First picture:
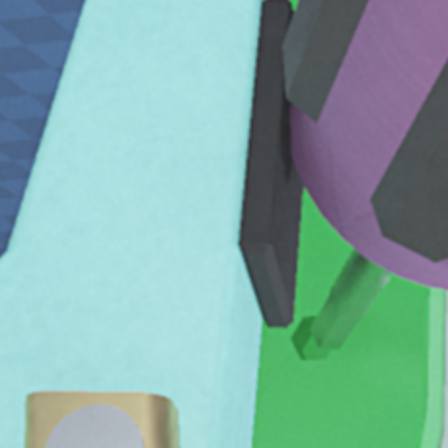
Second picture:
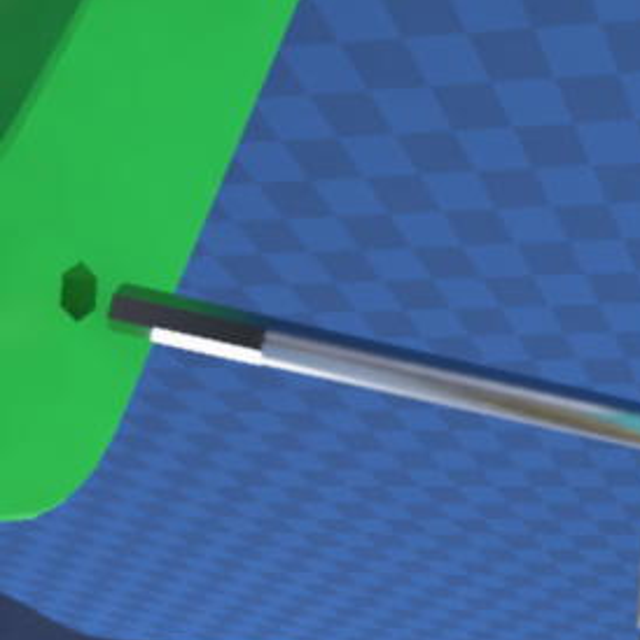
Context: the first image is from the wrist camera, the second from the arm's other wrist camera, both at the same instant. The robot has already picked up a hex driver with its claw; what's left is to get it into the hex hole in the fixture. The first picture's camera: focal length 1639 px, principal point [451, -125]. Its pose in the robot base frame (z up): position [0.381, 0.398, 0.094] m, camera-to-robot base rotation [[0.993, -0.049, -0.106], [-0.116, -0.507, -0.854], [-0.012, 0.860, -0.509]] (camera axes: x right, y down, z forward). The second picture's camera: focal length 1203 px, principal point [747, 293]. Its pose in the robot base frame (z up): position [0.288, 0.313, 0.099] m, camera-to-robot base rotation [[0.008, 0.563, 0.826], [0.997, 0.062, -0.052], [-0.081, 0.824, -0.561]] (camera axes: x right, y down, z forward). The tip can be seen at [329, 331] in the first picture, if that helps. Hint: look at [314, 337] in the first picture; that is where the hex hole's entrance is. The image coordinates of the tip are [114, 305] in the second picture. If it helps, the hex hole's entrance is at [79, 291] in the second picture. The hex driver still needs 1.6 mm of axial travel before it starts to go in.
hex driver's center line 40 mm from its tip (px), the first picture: [436, 157]
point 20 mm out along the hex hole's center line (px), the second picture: [368, 301]
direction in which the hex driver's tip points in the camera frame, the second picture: [-0.94, -0.24, -0.23]
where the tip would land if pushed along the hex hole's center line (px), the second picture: [92, 305]
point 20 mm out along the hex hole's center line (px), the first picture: [247, 264]
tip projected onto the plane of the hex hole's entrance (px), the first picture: [334, 336]
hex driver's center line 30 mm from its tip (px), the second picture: [548, 404]

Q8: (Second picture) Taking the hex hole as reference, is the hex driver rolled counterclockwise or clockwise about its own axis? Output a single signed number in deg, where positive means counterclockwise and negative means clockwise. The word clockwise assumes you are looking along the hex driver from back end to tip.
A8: 0

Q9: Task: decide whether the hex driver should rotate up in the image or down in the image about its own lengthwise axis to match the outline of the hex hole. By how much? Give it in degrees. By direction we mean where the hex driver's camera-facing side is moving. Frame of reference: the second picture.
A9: 0°

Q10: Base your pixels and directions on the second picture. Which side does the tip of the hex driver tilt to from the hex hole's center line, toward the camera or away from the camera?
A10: toward

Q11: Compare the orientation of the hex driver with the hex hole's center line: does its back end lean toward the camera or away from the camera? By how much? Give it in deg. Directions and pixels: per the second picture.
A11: away, 20°

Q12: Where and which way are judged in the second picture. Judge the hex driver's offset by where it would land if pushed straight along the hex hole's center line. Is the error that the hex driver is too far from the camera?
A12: Yes

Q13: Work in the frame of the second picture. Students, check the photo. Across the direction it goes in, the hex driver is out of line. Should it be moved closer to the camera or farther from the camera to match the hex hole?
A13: Closer

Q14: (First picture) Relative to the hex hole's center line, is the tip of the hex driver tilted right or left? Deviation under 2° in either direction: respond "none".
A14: left

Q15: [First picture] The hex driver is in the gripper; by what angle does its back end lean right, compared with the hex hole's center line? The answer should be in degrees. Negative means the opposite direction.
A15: 23
